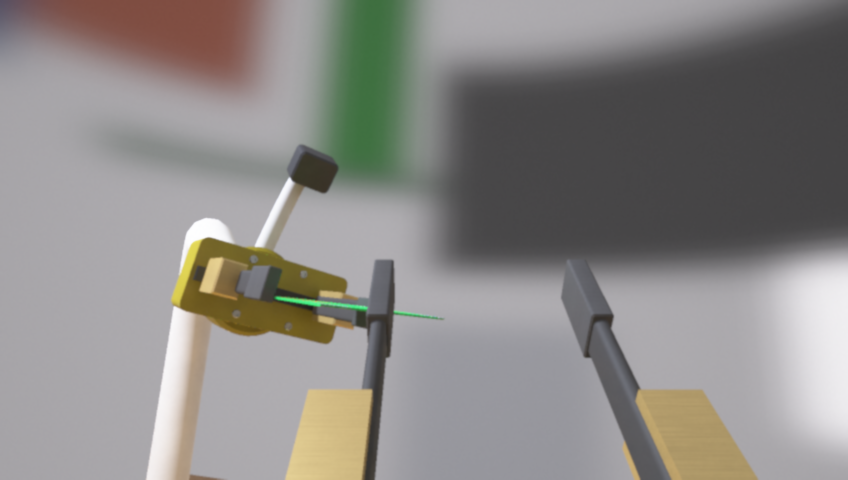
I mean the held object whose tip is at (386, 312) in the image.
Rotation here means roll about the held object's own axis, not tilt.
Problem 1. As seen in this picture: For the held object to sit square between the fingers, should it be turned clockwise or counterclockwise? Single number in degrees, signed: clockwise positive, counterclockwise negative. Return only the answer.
8
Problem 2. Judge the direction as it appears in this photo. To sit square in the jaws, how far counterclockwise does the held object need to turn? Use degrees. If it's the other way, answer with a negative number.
-8
